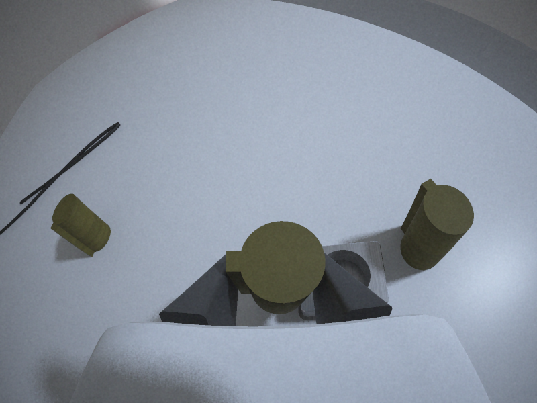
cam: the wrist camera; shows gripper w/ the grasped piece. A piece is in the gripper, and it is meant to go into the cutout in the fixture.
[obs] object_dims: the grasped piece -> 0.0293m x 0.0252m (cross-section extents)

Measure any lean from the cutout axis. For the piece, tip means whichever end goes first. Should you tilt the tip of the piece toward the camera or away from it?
toward

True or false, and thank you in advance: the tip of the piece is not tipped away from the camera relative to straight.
False

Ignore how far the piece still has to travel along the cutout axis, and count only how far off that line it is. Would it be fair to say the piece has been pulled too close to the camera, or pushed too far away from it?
pulled

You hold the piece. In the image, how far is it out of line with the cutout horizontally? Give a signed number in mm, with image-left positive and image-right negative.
+29.1 mm

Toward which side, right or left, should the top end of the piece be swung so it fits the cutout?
left

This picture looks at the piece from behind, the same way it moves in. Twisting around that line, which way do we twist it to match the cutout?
Clockwise.

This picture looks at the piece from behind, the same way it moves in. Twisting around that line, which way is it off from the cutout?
Counterclockwise.

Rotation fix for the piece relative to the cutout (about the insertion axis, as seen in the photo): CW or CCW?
CW
